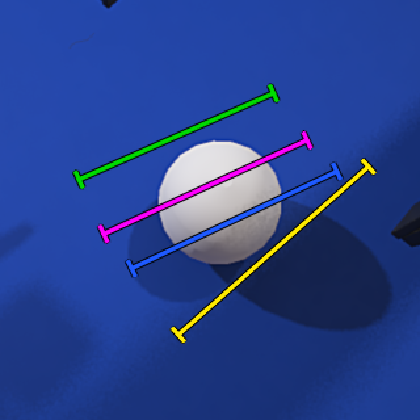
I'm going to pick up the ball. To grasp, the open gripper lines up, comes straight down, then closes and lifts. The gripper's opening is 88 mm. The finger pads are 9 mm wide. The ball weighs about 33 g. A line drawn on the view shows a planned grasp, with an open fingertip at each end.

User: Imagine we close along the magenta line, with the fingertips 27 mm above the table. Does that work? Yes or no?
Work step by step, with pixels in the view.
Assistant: Open fingertips: (103, 233) and (307, 140)
Way in: clear.
The fingers overlap it by 20 mm from their tips.
Width at the pads: 45 mm
Once gripped, the pads press on it about 15° from head-on.
Weight: about 33 g
Center of mass: (219, 203), 7 mm horizontally from the middle of where it's gripped
The pads can hold that.
Answer: Yes
